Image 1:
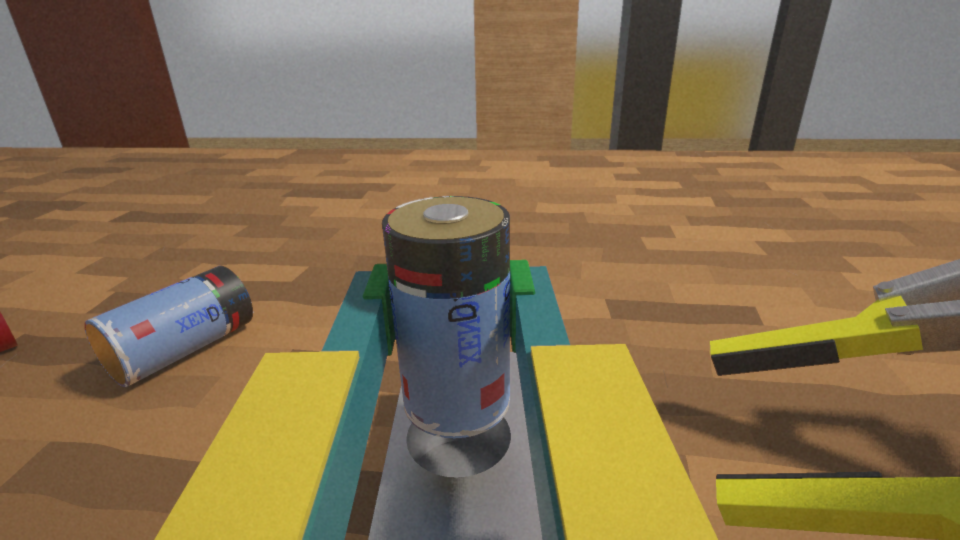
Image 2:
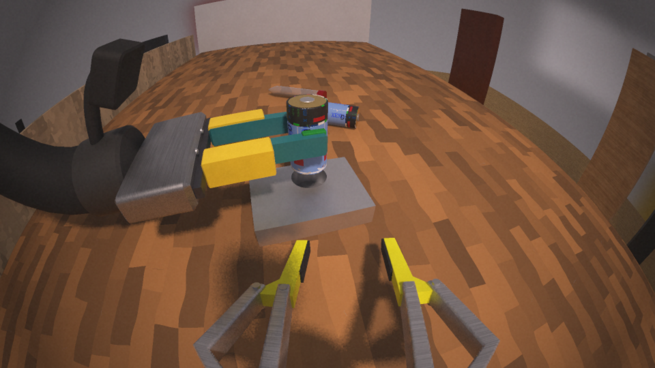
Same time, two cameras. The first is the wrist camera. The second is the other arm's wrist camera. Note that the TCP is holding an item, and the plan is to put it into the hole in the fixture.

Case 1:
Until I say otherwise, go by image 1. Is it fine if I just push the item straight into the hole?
Yes. It's lined up and straight, so push it straight in.
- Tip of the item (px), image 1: (456, 399)
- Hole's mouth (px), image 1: (458, 434)
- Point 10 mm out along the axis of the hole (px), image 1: (457, 411)
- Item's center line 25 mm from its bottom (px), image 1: (452, 332)
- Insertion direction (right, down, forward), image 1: [0.03, 0.89, 0.45]
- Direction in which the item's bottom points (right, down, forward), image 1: [0.04, 0.89, 0.45]
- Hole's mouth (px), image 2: (309, 176)
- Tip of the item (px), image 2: (308, 163)
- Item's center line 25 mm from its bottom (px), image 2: (308, 140)
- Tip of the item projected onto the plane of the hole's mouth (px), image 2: (309, 176)
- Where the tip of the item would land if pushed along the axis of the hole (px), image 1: (458, 434)
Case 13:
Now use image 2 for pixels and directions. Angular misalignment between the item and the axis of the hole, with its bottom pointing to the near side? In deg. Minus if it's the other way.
0
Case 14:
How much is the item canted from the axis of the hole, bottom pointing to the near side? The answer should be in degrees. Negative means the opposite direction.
0
